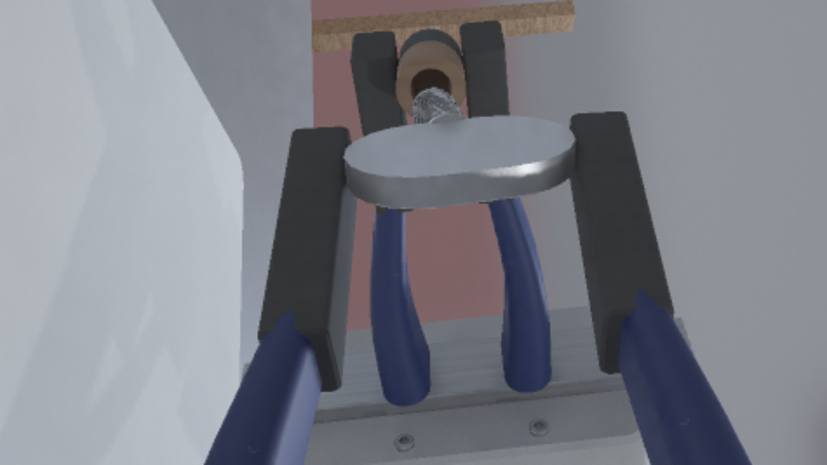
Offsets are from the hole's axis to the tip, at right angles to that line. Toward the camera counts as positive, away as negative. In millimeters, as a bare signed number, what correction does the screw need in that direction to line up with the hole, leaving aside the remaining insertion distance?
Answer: -2.1
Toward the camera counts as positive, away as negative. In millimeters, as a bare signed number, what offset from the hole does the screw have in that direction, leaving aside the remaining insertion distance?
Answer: 2.1
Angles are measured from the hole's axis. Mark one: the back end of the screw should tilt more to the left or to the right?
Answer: left
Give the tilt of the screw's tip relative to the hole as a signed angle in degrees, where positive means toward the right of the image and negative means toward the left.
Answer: -9°
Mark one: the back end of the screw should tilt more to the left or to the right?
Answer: left
